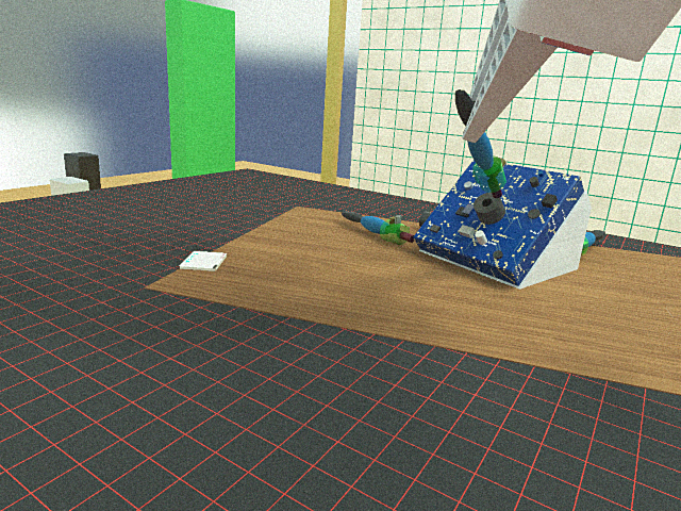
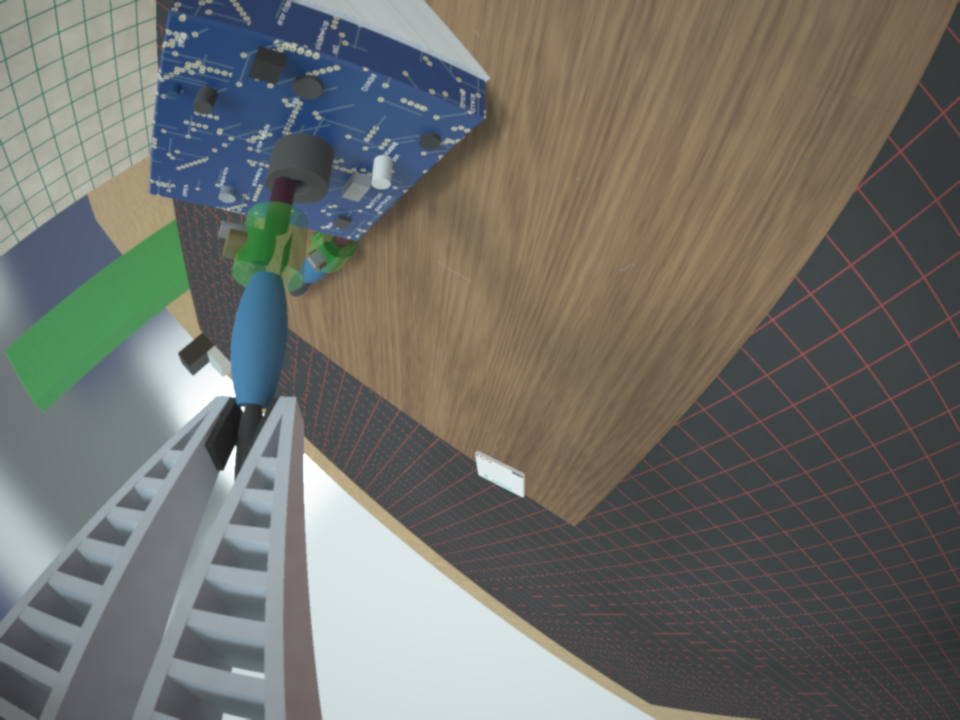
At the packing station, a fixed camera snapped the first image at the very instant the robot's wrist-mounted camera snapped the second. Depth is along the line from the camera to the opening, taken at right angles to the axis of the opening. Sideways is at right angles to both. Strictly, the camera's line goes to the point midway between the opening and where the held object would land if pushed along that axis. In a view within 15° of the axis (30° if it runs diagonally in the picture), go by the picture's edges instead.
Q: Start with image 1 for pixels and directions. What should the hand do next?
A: Tilt the gripped part's rear end 2° left, pivoting on its leading end. Shift the gripped part 8.6 mm left and 2.4 mm away from the camera. Then slide it straight in.
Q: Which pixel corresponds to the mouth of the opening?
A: (486, 202)
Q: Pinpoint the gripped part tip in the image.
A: (497, 195)
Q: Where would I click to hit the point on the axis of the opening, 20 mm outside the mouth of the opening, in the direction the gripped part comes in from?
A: (477, 183)
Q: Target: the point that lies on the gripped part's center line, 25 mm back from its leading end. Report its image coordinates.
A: (488, 170)
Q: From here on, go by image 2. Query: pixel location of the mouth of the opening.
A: (296, 186)
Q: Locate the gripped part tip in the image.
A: (284, 183)
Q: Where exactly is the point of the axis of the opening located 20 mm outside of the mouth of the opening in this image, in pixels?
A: (285, 246)
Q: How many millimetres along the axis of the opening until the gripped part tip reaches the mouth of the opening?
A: 4.7 mm
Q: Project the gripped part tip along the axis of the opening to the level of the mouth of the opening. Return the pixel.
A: (287, 169)
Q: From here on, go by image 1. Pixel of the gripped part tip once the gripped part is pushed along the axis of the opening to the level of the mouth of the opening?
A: (499, 199)
